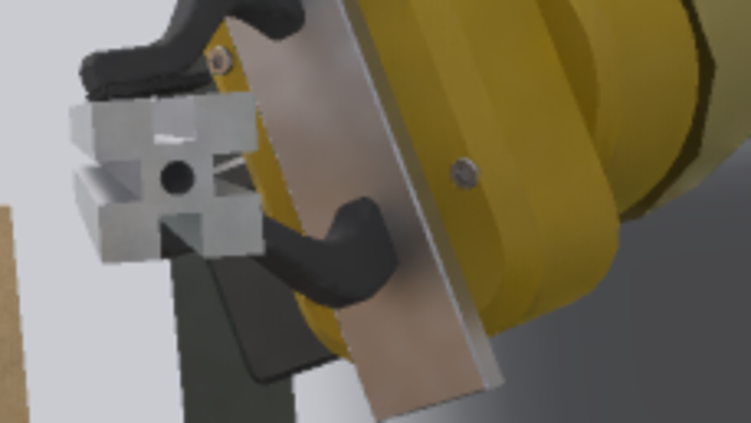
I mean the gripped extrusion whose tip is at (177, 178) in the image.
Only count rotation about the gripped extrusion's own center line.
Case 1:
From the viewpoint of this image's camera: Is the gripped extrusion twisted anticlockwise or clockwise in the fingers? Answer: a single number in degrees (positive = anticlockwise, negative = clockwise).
-16
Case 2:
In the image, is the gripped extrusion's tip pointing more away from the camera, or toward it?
Toward
